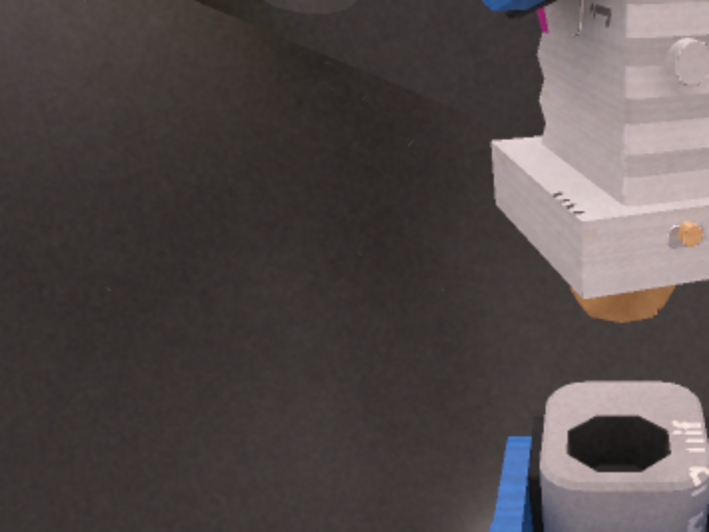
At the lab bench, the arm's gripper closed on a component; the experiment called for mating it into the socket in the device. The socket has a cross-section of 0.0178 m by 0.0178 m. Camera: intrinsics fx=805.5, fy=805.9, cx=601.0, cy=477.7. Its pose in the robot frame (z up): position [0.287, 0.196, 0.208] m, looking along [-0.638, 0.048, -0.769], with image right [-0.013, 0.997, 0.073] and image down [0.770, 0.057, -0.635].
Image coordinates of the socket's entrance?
(618, 442)
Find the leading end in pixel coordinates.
(621, 304)
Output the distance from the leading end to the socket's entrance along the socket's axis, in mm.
26.6
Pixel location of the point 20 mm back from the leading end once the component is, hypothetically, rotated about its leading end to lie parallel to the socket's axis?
(623, 176)
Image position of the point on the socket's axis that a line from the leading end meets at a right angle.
(620, 303)
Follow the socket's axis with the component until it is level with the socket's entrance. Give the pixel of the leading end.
(619, 442)
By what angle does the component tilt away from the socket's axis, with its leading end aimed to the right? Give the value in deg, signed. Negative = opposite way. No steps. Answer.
0
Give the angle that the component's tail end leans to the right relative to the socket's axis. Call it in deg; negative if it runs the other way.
0
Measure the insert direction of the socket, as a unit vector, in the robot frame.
[0.24, 0.07, -0.97]
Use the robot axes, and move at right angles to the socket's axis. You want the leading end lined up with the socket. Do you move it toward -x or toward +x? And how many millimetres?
0.1 mm -x
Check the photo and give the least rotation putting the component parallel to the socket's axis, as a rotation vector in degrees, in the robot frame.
[0, 0, 0]
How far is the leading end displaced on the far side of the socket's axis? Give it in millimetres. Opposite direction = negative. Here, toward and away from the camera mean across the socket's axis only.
-0.1
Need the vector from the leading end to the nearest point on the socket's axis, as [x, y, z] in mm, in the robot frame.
[-0.1, -0.2, 0.0]
